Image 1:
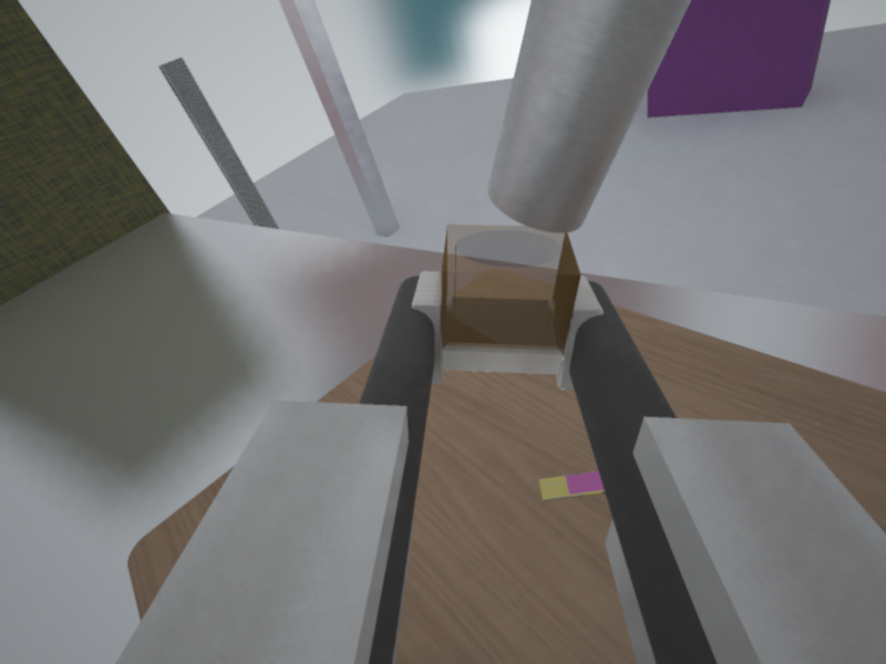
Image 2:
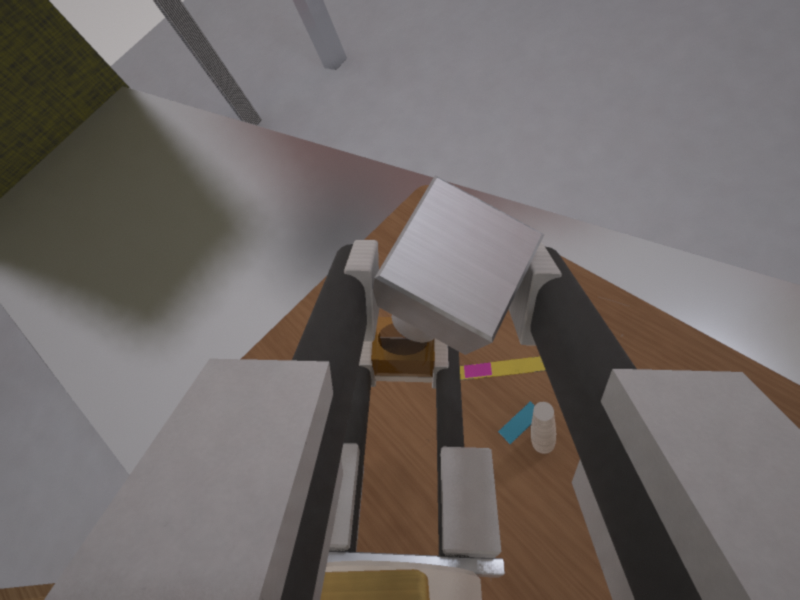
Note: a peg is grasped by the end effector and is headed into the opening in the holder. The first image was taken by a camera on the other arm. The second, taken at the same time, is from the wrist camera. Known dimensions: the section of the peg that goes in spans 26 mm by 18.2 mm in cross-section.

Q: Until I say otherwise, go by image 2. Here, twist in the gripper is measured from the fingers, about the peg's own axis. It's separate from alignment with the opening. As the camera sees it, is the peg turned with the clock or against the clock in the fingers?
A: with

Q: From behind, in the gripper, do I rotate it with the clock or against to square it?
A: against

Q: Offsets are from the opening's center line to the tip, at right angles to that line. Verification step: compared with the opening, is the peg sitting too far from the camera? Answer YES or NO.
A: YES

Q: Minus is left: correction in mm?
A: -6.2 mm

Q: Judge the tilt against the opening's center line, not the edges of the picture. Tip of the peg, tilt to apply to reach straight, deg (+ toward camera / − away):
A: 16.6°

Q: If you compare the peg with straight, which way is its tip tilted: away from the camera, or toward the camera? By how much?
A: Away from the camera, 16.6 degrees

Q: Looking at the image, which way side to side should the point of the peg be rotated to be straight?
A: Right

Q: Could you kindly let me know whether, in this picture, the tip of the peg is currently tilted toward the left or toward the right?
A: The tip is tilted toward the left.

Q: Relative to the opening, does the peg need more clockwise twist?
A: No.
